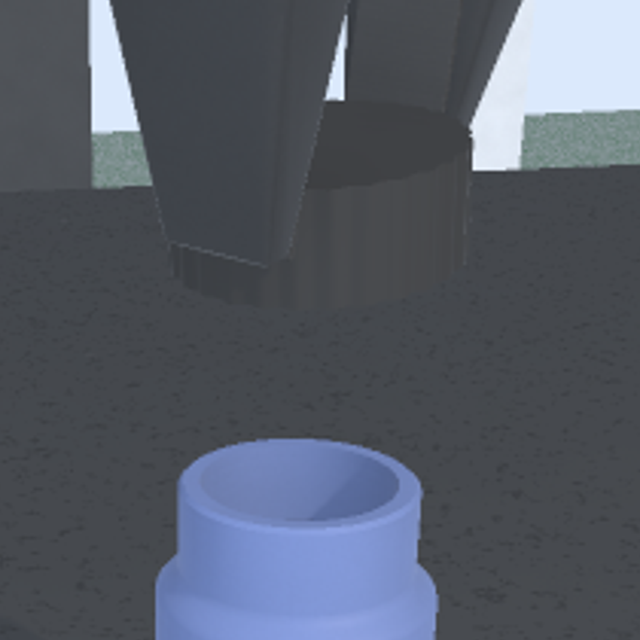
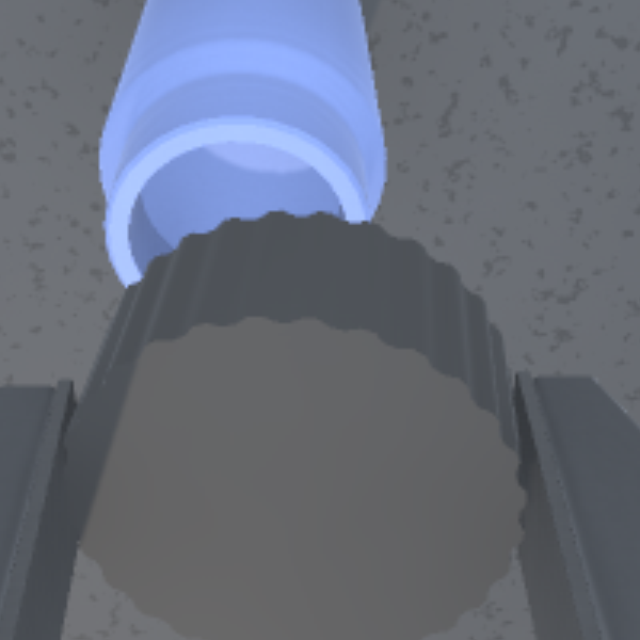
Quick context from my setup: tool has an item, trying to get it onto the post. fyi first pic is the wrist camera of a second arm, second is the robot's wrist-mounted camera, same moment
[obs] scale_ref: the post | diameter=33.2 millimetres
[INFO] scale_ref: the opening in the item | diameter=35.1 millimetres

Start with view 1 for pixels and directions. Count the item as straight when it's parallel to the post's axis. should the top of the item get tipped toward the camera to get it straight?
no

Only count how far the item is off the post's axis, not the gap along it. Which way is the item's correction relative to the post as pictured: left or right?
Left

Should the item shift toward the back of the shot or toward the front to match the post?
Toward the front

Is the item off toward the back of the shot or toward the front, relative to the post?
Toward the back

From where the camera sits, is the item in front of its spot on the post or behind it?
behind

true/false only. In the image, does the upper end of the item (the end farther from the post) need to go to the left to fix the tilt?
false

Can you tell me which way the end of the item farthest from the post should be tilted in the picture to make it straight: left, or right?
Right
